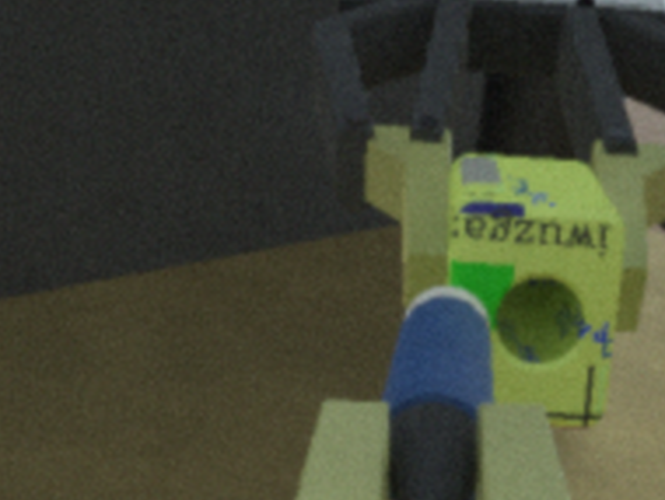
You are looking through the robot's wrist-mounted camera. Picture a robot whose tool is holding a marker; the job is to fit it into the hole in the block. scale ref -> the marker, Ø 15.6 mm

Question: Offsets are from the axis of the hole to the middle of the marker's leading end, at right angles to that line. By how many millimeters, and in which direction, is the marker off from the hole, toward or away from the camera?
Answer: 2.9 mm toward the camera
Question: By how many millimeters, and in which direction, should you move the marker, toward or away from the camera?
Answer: 2.9 mm away from the camera
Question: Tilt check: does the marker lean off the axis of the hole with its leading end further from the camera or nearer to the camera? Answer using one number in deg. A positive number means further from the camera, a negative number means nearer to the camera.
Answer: 5.0
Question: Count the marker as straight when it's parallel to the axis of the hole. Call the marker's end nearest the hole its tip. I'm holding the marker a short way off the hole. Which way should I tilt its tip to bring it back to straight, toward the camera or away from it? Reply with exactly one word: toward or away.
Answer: toward
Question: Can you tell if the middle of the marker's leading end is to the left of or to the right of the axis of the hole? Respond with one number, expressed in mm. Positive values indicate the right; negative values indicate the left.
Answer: -16.8
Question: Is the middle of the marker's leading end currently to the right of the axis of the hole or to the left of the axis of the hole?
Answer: Left
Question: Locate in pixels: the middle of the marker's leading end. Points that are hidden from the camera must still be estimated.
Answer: (446, 329)
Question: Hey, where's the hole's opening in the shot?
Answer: (540, 322)
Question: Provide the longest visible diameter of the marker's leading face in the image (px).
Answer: 76 px
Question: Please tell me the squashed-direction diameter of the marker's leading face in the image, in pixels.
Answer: 75 px
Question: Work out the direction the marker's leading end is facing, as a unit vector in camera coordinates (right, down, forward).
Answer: [0.01, -0.31, 0.95]
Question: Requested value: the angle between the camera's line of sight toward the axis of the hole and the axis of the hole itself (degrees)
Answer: 15.6°
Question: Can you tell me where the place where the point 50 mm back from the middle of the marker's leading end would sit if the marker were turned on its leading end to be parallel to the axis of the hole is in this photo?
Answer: (449, 420)
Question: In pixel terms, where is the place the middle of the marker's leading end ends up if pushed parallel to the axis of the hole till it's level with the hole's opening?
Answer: (445, 322)
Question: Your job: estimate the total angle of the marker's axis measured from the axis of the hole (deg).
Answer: 5.1°
